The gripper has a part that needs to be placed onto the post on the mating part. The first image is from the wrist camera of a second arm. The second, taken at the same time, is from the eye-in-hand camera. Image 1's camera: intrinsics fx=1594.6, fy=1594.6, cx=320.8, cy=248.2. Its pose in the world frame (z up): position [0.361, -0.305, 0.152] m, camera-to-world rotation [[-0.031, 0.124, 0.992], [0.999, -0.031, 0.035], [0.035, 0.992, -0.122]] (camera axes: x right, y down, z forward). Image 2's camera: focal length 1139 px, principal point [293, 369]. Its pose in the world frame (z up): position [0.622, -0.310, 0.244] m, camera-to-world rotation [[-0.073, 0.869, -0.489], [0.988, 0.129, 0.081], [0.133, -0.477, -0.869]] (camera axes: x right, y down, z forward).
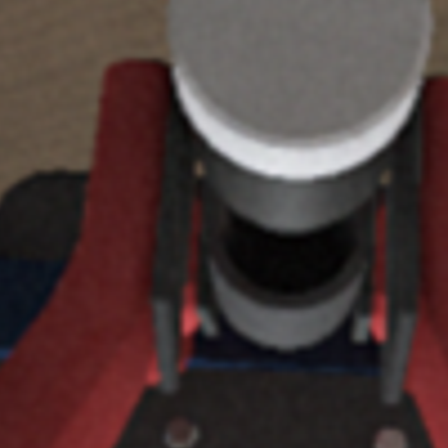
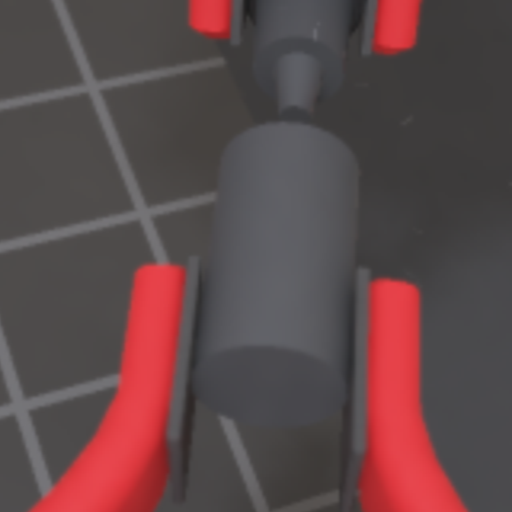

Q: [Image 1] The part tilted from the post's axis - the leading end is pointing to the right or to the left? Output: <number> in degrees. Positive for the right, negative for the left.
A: 0
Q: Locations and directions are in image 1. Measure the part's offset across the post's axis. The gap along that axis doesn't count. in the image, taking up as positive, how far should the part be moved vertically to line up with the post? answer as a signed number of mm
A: +2.2 mm
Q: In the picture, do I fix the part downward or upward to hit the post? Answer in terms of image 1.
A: Fix it upward in the picture.
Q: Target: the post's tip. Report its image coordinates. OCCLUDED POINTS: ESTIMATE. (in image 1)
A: [291, 183]
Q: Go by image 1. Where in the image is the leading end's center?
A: [289, 227]
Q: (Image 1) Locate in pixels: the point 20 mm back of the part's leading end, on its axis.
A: [287, 258]
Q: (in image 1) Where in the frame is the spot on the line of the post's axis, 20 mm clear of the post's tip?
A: [289, 221]
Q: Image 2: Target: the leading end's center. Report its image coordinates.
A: [289, 170]
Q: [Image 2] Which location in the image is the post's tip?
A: [294, 117]
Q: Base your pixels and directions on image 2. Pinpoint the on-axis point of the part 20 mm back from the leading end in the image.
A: [277, 296]
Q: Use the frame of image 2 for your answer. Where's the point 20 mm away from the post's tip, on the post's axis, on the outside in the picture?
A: [284, 232]
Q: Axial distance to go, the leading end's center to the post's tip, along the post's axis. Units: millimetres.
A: 11.6 mm
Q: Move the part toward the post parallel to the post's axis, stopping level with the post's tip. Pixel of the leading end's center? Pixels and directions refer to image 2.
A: [295, 105]
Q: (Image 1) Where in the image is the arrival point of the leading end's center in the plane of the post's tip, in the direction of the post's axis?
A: [290, 205]
